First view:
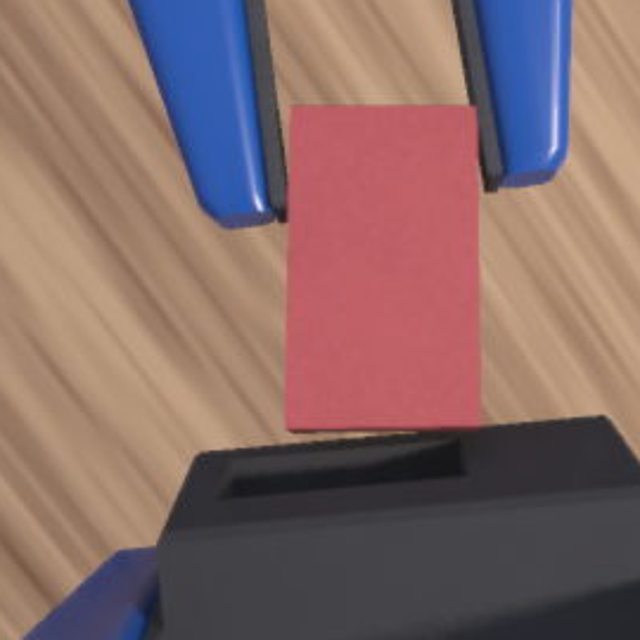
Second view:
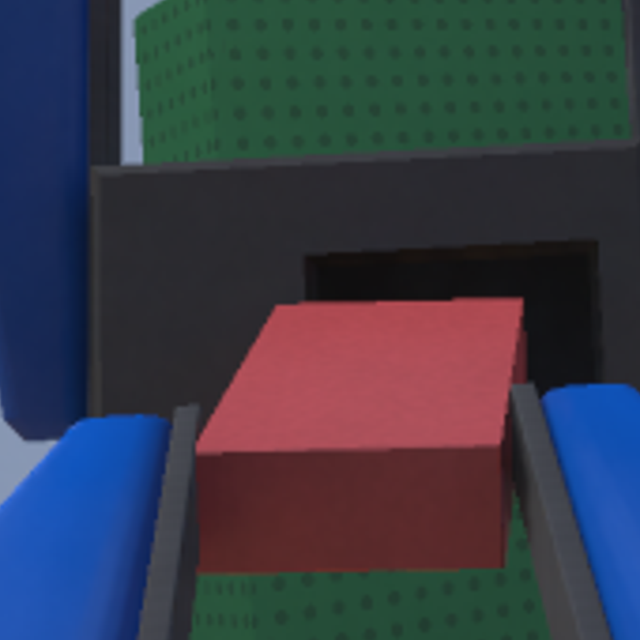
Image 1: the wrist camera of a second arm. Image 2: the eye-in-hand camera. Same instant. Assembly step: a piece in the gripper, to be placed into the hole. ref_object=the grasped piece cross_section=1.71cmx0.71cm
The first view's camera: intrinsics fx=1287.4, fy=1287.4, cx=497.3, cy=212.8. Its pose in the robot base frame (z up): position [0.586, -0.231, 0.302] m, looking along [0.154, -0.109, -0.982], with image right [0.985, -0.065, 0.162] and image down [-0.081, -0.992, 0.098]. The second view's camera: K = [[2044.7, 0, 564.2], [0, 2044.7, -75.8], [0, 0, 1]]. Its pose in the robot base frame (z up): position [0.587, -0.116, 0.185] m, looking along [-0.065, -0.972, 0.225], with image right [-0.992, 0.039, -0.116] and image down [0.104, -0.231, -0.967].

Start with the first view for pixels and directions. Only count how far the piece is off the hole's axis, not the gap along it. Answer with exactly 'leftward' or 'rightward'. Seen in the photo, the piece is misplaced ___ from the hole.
rightward

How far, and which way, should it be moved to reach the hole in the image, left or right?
3.7 mm left

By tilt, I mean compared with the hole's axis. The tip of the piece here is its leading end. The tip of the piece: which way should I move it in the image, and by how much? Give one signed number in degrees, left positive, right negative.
-4.8°

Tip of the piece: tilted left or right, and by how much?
Left by 4.8°

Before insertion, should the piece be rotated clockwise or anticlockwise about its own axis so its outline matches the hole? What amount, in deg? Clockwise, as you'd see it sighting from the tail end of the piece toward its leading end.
1.3° anticlockwise

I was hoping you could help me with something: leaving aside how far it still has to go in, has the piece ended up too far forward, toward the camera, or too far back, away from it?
back

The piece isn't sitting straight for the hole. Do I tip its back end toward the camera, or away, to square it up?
Toward
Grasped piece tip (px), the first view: (384, 430)
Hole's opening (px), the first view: (344, 467)
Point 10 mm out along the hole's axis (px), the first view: (336, 357)
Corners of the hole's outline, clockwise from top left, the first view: (230, 460), (459, 439), (468, 476), (216, 500)
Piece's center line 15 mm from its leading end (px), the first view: (384, 265)
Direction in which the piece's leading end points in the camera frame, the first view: [0.02, 0.98, -0.22]
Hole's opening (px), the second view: (454, 325)
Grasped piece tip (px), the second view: (402, 351)
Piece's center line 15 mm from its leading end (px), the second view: (377, 423)
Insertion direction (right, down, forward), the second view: [-0.04, 0.24, 0.97]
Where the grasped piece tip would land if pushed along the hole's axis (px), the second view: (403, 352)
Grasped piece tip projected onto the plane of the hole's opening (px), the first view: (386, 458)

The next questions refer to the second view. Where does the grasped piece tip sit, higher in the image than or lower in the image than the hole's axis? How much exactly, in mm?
1.9 mm lower

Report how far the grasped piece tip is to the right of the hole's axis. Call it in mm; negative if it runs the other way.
-3.6

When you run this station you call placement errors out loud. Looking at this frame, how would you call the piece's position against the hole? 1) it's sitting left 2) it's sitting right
1
